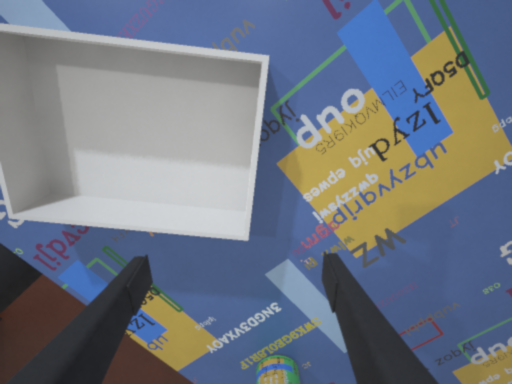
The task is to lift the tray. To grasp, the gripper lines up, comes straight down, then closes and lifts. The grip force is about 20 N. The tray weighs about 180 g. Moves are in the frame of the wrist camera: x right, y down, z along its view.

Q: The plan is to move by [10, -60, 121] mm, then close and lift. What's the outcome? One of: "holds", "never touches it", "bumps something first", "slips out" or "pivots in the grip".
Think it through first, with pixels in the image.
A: Open fingertips: [214, 161] and [301, 159]
Their height above the table: 19 mm
Way in: clear.
The fingers overlap it by 30 mm from their tips.
Width at the pads: 5 mm
Once gripped, the pads press on it head-on.
Weight: about 180 g
Center of mass: [141, 136], 96 mm horizontally from the middle of where it's gripped
The pads can hold that.
Answer: holds

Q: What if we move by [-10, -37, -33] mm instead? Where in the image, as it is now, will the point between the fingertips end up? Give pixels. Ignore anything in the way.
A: [197, 177]

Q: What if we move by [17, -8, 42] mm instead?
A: [269, 233]

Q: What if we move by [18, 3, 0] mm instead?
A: [276, 273]

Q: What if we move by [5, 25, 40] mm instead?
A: [249, 292]
